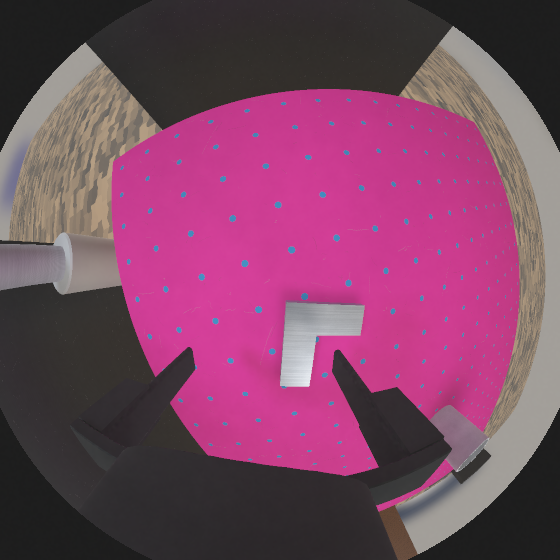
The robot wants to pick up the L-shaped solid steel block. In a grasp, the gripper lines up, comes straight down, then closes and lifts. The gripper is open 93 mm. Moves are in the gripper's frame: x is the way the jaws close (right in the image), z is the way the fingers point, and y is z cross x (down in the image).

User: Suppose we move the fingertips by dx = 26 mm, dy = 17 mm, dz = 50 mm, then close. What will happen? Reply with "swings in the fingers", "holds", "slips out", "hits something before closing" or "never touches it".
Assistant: holds

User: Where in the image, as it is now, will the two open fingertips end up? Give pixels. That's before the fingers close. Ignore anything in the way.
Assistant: [244, 353] and [343, 351]

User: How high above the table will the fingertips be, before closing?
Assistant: 5 mm

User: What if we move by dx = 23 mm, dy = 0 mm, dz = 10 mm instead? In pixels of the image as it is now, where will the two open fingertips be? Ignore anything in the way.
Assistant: [229, 355] and [358, 352]

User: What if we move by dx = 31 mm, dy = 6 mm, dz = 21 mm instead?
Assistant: [243, 358] and [362, 353]

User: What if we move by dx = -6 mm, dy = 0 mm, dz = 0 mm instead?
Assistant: [187, 358] and [324, 362]

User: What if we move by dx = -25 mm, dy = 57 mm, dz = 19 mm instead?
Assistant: [188, 400] and [291, 408]
